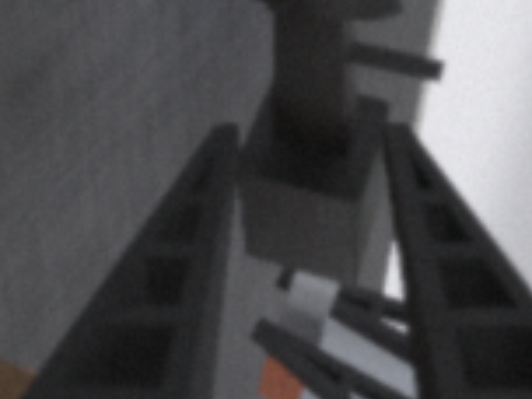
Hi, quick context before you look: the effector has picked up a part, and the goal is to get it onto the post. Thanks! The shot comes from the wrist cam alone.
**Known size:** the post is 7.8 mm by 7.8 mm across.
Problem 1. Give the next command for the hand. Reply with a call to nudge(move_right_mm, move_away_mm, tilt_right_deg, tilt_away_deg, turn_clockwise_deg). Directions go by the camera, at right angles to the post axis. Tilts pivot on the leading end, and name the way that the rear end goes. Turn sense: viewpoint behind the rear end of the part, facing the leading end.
nudge(2.8, -0.1, 8, -7, 3)

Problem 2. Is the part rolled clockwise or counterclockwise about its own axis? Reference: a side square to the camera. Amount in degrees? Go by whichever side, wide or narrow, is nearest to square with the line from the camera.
17° clockwise

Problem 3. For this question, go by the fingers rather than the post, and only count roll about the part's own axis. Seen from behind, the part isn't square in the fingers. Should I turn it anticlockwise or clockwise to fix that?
anticlockwise

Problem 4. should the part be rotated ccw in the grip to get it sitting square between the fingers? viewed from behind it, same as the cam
yes

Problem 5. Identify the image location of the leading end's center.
[315, 222]

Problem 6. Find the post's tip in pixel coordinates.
[312, 292]

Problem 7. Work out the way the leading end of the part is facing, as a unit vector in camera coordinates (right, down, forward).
[0.04, 0.69, 0.72]

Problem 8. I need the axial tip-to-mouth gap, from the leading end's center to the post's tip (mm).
30

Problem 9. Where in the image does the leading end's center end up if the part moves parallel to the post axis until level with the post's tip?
[297, 287]

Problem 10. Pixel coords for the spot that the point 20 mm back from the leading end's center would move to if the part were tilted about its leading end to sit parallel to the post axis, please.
[330, 164]

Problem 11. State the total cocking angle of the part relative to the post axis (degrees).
10
